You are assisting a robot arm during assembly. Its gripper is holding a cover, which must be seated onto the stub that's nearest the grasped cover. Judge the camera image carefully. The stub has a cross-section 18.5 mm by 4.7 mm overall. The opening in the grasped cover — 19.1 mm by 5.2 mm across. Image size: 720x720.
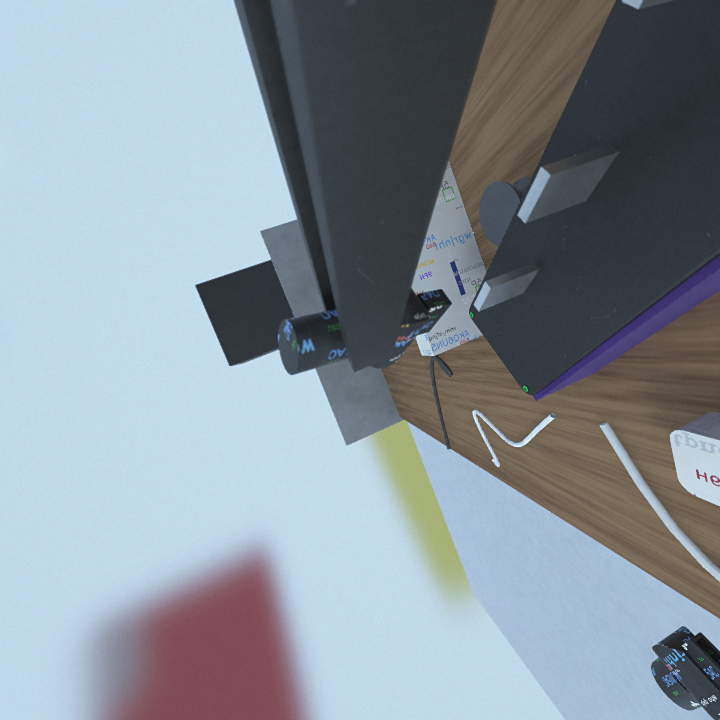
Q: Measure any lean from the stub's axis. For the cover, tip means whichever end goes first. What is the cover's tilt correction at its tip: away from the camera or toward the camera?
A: The tip needs 19° toward the camera.
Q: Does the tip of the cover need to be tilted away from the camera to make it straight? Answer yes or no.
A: no
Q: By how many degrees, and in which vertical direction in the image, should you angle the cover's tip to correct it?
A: 6° up
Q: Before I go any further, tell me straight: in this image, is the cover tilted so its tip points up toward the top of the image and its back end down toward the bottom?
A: No
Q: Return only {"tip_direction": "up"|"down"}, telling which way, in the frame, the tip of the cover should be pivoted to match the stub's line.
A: {"tip_direction": "up"}
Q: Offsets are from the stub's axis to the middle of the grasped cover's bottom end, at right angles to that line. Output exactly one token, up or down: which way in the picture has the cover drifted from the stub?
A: up
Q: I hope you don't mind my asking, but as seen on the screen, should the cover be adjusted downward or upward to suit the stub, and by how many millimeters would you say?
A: Downward, 2.0 mm
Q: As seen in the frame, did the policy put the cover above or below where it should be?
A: Above
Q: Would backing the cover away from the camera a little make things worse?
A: Yes
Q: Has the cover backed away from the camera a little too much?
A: Yes
